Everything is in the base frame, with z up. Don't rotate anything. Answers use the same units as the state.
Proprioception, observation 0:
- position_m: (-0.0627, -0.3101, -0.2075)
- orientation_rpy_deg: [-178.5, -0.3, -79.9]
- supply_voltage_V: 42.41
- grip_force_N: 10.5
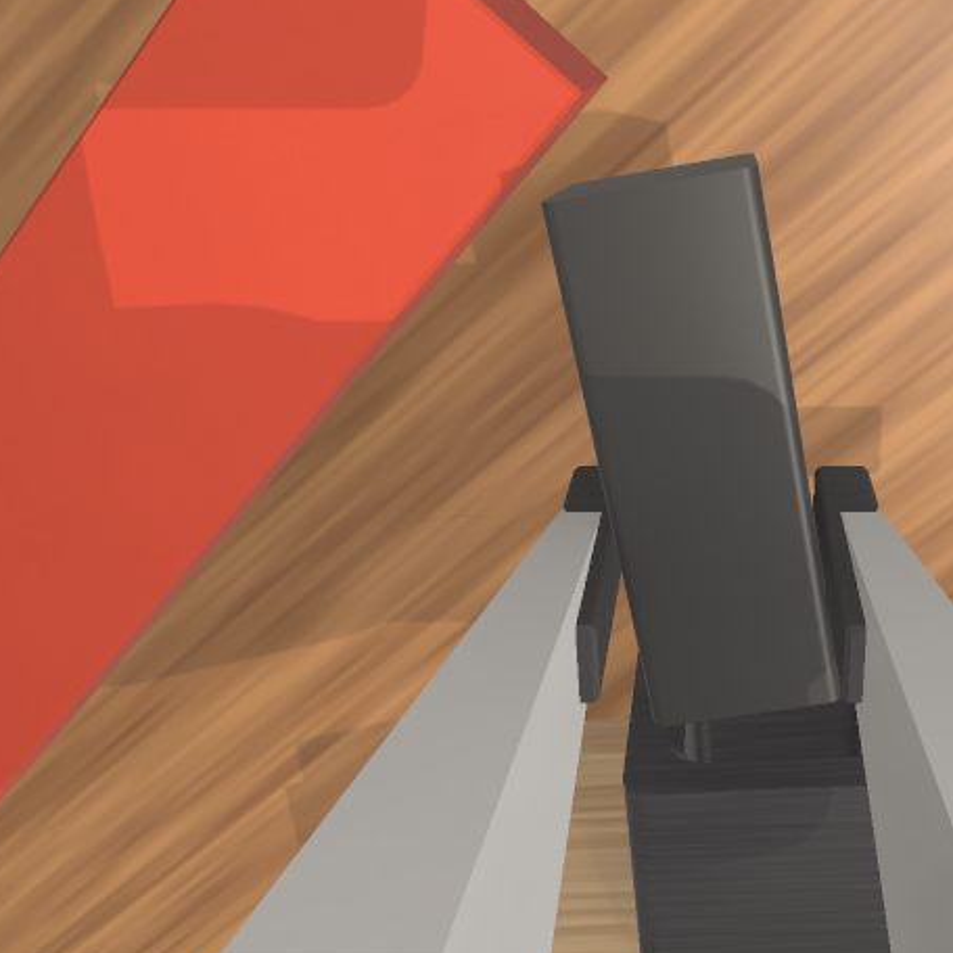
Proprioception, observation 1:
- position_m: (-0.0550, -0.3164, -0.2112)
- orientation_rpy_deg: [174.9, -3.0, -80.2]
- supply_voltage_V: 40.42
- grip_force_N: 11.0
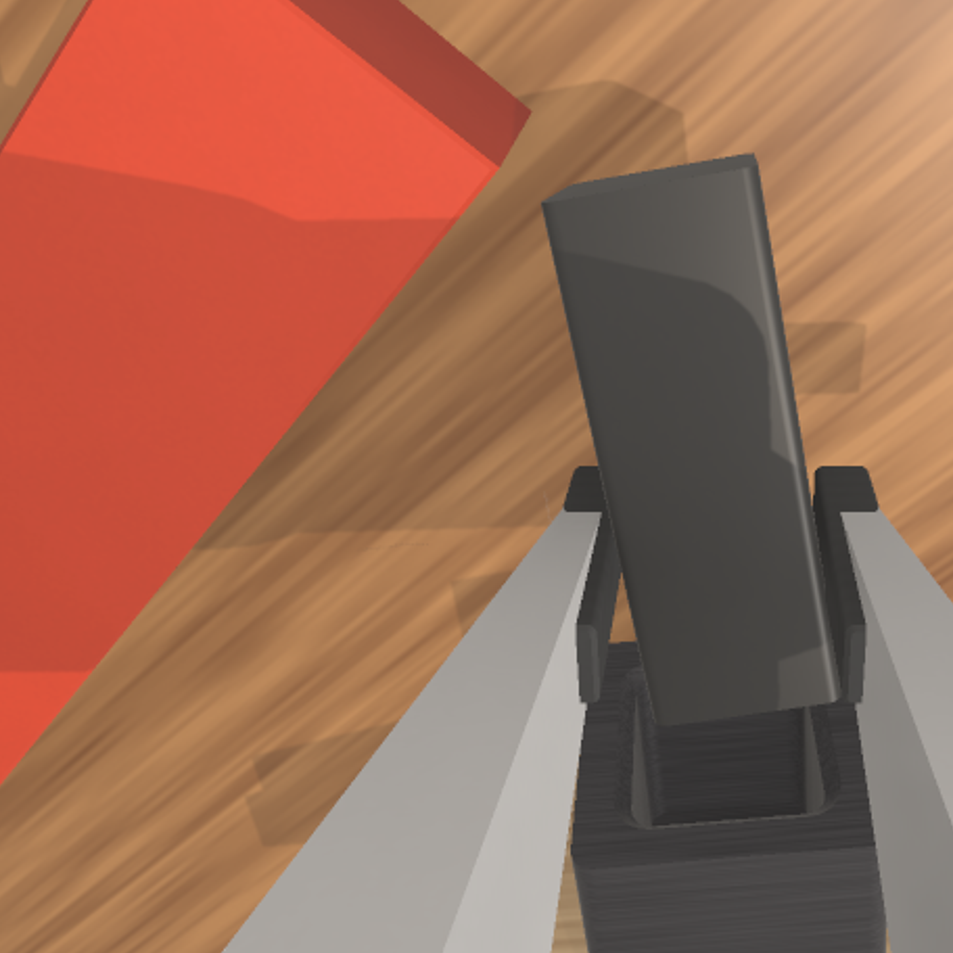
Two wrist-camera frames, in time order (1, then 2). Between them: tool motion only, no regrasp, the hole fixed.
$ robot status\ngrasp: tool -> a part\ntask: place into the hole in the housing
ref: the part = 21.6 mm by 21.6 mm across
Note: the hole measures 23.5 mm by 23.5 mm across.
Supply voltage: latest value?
40.42 V
